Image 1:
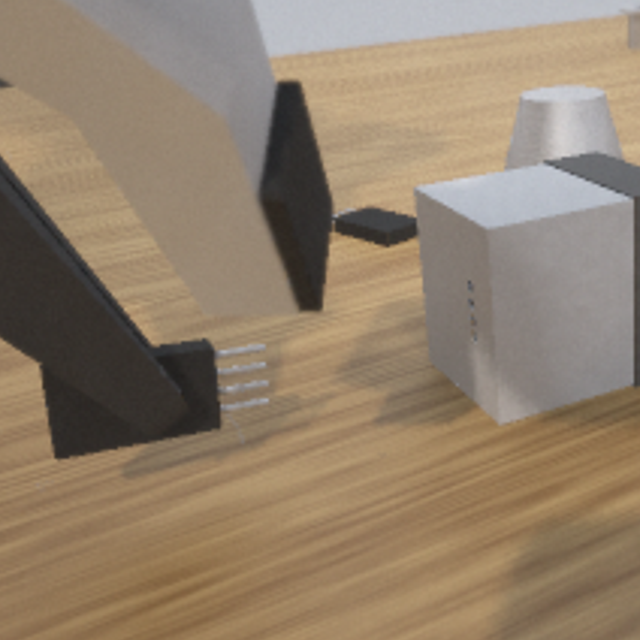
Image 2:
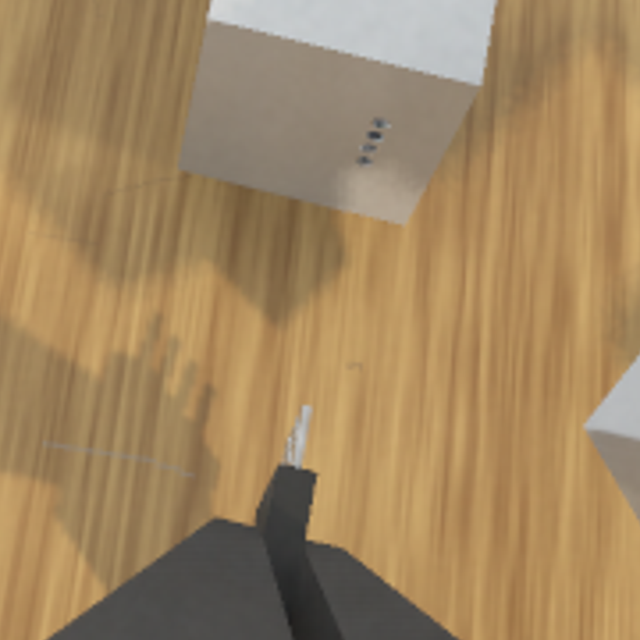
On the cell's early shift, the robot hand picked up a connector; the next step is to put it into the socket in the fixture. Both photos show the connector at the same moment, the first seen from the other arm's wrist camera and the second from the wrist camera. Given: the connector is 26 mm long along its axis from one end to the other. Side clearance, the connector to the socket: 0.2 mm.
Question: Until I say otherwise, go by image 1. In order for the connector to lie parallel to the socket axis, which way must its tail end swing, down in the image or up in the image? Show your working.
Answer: Tip at x=266, y=374
20 mm back along its center line: x=98, y=403
If it were straight, that would be at x=101, y=416
The difference has a component of 13.1 px up in the image
At about 8.33 px/mm, that's 13.1 / 8.33 = 1.6 mm
Its tail end leans asin(1.6 / 20) = 5° that way, so its tip points down in the image
Answer: Down
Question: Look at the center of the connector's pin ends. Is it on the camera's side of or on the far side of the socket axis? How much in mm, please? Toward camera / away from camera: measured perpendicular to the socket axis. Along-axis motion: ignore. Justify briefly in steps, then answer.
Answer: Image 1: tip at x=266, y=374, socket at x=471, y=311
Image 2: tip at x=299, y=424, socket at x=372, y=143
Let g be the gap along the axis, d the offset away from image 1's camera, and s the offset downward in image 1
s ≈ 1.6 mm
In image 1 it looks 27.7 mm out along the axis: 0.93 g + 0.38 d = 27.7
In image 2 it looks -1.5 mm across the axis (right is positive): -0.95 d + 0.31 s = -1.5
Solving: g = 28.9 mm, d = 2.1 mm
Answer: Far side, 2.1 mm
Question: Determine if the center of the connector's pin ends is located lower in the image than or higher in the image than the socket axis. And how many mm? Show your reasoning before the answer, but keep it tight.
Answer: Tip at x=266, y=374, socket at x=471, y=311
Gap along the axis ≈ 29.1 mm
Pushed straight in, it lands at x=469, y=324
Its miss has a component of 11.5 px down in the image
Scale that way ≈ 7.07 px/mm
Offset = 11.5 / 7.07 = 1.6 mm
Answer: Lower, 1.6 mm
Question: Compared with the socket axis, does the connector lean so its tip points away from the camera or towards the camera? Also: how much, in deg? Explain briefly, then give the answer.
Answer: If it were straight, the connector would be seen about 80° from end-on
It's seen about 78° from end-on
Its tail end leans 80 - 78 = 2° towards the camera, so its tip points away from the camera
Answer: Away, 2°
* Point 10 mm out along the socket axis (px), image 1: x=405, y=327
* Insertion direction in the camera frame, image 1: [0.87, -0.23, 0.44]
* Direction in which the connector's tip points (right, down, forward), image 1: [0.87, -0.15, 0.47]
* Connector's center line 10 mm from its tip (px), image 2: x=279, y=526
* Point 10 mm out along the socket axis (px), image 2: x=354, y=233
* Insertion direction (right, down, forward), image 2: [0.22, -0.90, 0.38]
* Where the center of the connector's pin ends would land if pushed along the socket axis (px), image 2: x=355, y=151
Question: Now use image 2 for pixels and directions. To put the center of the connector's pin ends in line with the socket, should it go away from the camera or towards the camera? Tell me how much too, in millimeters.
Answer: Towards, 2.2 mm
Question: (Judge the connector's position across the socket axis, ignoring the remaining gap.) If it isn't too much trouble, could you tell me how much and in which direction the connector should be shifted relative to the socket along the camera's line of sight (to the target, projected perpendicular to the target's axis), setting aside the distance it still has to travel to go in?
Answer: 2.2 mm toward the camera
